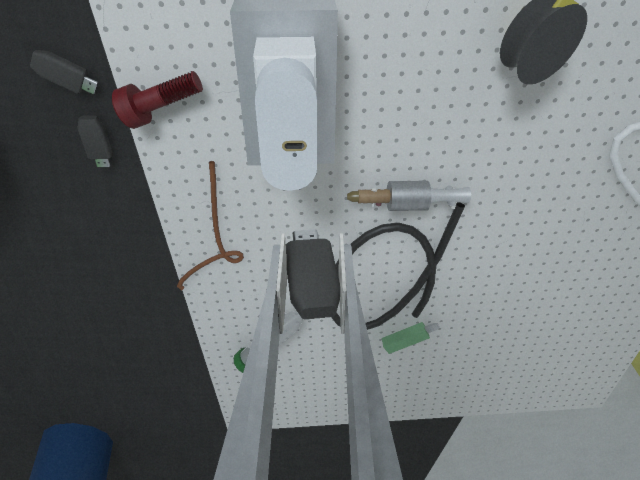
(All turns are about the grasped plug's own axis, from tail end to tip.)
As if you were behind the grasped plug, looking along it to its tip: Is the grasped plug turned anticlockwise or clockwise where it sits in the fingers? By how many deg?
2 deg clockwise
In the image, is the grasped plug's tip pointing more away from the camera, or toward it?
away
